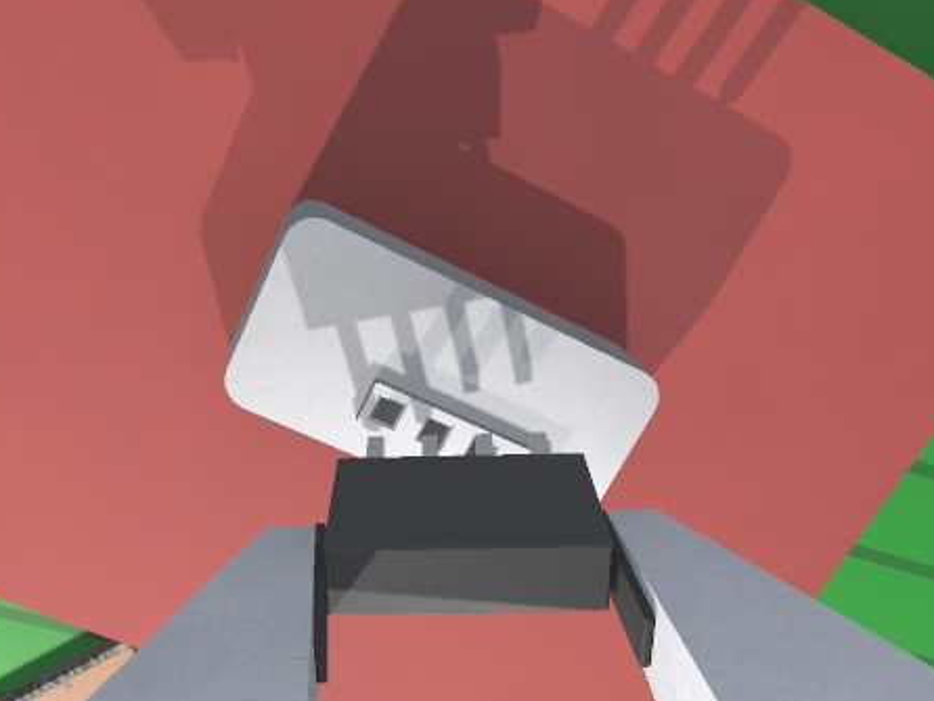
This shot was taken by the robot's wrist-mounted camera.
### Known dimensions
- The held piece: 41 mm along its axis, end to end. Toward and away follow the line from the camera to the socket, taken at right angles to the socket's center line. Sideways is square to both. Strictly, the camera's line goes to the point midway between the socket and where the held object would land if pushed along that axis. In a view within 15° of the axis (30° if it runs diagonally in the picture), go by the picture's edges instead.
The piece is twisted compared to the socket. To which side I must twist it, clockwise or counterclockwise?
Clockwise
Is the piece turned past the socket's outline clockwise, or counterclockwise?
counterclockwise
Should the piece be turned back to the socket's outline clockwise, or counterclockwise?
clockwise
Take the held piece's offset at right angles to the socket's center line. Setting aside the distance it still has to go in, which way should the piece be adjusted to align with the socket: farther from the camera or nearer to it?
Farther
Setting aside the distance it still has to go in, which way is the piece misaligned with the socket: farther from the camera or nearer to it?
Nearer
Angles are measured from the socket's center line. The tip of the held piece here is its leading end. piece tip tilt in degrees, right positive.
7
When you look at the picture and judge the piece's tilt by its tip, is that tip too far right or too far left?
The tip is too far right.
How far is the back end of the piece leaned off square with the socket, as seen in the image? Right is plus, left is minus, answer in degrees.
-7°
